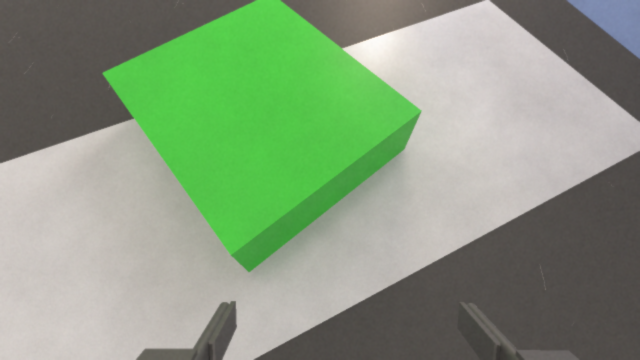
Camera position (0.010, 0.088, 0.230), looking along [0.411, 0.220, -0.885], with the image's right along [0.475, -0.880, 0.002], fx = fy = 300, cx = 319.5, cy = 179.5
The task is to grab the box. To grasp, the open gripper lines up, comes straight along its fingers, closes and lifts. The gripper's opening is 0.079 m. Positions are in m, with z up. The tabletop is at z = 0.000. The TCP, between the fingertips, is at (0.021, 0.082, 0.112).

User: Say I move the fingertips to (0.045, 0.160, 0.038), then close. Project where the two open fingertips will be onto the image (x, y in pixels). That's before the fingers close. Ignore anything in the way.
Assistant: (188, 226) and (307, 227)

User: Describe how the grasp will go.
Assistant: It slips out as the fingers close.

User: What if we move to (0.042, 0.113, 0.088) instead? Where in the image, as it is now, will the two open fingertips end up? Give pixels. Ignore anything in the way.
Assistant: (223, 242) and (387, 242)
